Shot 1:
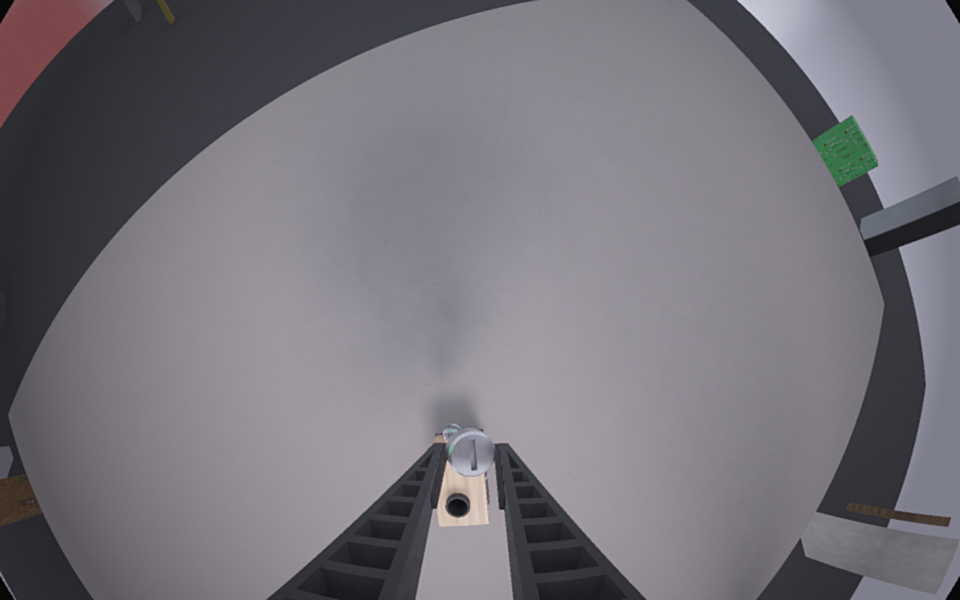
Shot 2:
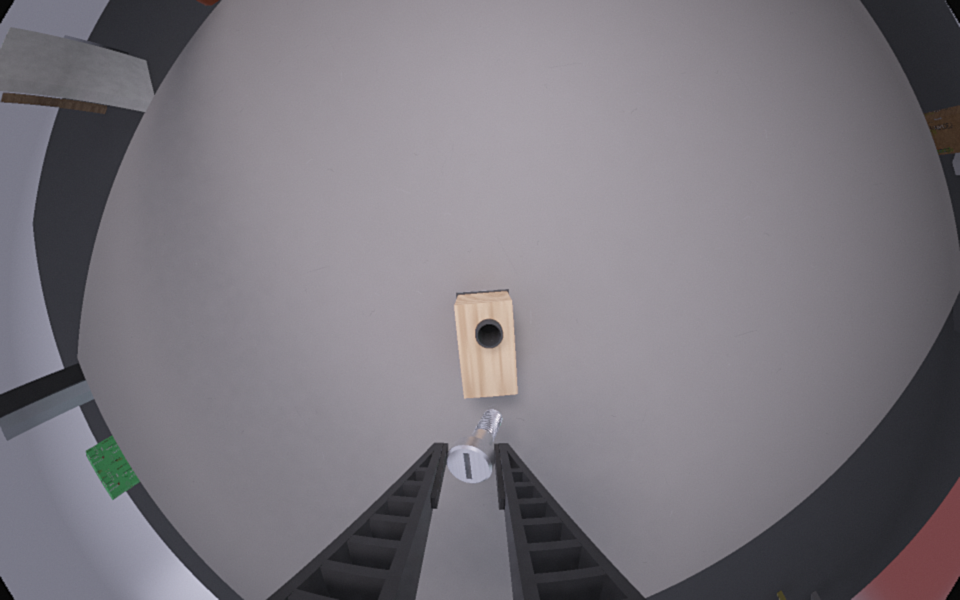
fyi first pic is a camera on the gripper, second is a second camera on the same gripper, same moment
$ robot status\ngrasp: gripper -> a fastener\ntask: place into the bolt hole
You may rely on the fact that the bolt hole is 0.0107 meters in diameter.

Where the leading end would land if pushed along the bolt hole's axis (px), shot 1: (452, 432)
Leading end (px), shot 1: (452, 433)
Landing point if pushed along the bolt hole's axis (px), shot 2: (492, 416)
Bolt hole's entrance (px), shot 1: (457, 507)
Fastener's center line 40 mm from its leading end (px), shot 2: (469, 464)
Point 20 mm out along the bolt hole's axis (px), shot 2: (490, 348)
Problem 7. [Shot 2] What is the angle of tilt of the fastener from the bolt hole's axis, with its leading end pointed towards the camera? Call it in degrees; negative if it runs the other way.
-1
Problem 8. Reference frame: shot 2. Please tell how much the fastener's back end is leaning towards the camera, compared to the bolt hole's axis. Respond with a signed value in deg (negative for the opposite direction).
1
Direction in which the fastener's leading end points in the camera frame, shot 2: [0.27, -0.16, 0.95]
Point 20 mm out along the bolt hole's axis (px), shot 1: (455, 524)
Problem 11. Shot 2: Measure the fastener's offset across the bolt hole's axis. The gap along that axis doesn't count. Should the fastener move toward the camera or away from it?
toward
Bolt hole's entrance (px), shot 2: (489, 335)
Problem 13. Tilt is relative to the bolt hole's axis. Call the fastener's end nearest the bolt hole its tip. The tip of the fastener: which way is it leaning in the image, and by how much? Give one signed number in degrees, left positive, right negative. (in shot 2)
-15°
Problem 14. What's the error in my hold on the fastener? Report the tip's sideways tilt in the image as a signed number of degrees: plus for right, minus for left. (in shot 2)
15°
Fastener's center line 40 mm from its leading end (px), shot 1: (472, 454)
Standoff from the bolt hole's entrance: 1.4 mm
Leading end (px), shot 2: (493, 417)
